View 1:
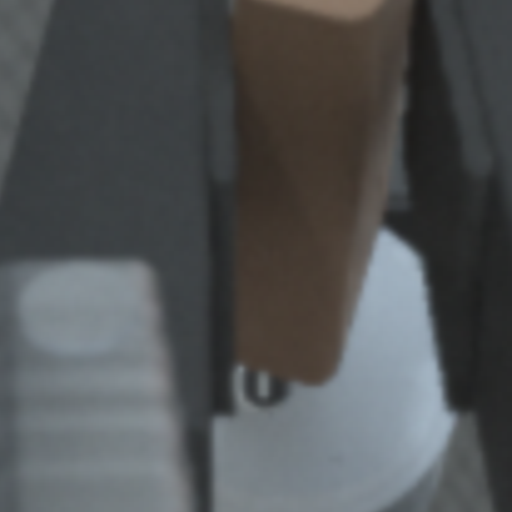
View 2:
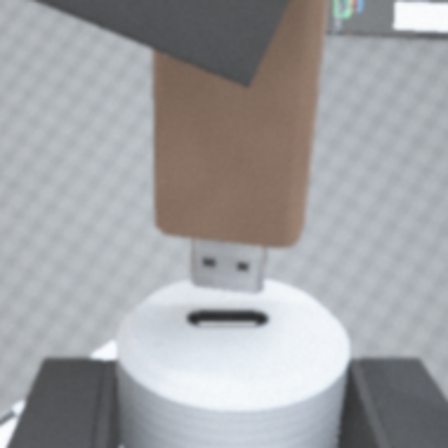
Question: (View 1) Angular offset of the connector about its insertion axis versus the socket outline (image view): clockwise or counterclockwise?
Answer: clockwise

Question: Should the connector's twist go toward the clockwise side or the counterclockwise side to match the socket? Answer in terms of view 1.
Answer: counterclockwise

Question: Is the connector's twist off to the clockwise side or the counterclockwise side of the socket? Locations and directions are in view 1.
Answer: clockwise

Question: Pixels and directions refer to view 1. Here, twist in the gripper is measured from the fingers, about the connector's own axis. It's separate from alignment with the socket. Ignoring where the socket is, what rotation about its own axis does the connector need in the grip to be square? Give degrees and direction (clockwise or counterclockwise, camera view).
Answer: 19° counterclockwise

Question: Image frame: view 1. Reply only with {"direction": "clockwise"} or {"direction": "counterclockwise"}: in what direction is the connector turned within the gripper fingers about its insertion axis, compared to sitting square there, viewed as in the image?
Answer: {"direction": "clockwise"}

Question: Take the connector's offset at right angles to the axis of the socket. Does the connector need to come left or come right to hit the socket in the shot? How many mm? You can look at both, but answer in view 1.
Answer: Left, 2.6 mm

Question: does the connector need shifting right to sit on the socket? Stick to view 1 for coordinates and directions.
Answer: no
